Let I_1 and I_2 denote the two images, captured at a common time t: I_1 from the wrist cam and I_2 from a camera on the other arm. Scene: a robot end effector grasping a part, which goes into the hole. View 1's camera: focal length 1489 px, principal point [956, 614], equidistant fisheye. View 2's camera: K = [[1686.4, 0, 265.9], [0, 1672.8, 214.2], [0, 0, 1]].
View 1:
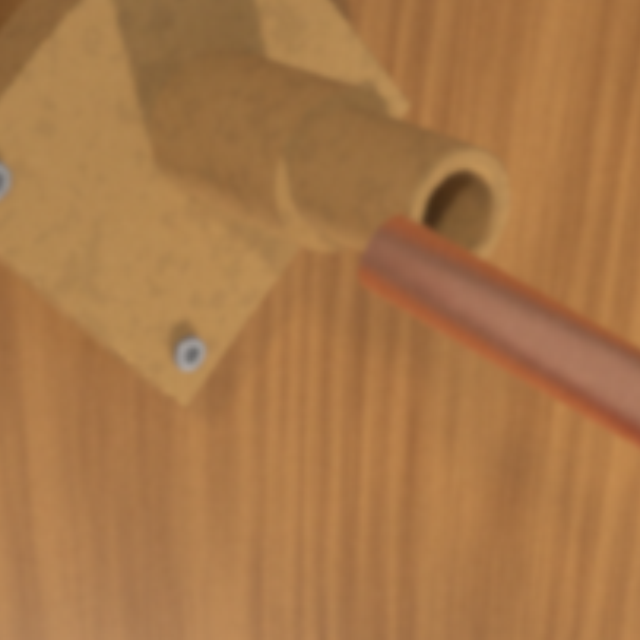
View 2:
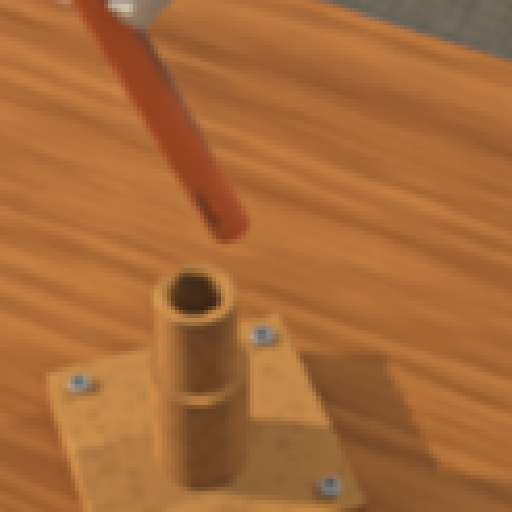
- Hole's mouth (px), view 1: [460, 216]
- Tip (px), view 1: [385, 251]
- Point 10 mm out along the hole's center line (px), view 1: [527, 242]
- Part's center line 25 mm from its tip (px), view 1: [600, 375]
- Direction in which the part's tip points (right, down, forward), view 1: [-0.86, -0.50, 0.04]
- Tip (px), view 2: [229, 225]
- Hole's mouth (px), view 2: [196, 292]
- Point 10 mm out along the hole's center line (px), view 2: [194, 254]
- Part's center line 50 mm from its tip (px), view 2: [124, 44]
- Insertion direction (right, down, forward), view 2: [-0.01, 0.69, 0.72]
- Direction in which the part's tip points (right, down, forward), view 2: [0.31, 0.57, 0.76]
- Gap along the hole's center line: 0.0043 m
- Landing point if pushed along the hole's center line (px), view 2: [229, 242]
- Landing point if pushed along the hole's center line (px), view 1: [357, 239]

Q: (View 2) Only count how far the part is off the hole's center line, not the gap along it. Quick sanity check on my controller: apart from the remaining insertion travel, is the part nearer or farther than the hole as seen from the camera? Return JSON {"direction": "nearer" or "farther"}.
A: {"direction": "farther"}

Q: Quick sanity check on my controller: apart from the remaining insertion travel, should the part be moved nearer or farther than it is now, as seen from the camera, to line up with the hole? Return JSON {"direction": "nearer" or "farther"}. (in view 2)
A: {"direction": "nearer"}

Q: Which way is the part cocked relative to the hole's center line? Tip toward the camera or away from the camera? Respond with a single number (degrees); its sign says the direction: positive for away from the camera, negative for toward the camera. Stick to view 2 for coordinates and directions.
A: 6

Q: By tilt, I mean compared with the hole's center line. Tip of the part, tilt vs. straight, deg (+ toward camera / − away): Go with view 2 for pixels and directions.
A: -6°
